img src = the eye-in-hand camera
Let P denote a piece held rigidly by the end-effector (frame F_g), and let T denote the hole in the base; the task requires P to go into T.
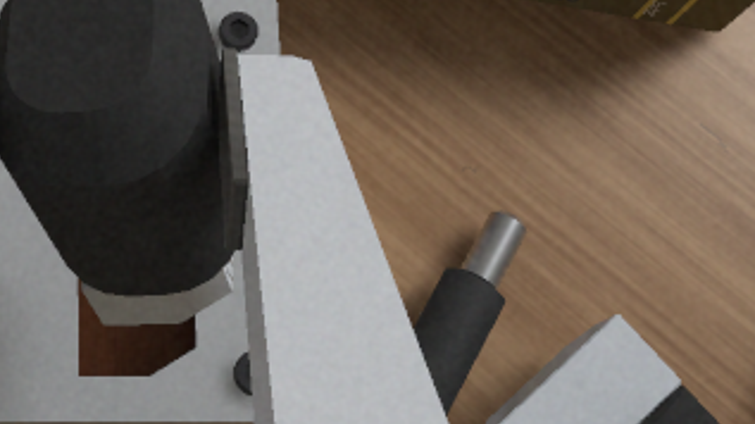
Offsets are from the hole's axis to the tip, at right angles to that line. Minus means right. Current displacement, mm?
-3 mm
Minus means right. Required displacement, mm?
3 mm
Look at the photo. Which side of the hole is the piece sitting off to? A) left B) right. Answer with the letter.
B
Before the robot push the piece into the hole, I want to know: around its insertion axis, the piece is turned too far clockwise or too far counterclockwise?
Too far clockwise
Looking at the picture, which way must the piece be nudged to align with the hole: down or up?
Down
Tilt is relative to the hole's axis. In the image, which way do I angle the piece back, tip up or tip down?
Tip up
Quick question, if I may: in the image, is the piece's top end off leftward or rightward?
It is off 13.7° leftward.
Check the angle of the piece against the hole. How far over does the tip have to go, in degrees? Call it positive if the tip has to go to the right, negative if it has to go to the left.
-13.7°
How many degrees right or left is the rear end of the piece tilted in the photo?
13.7° left.
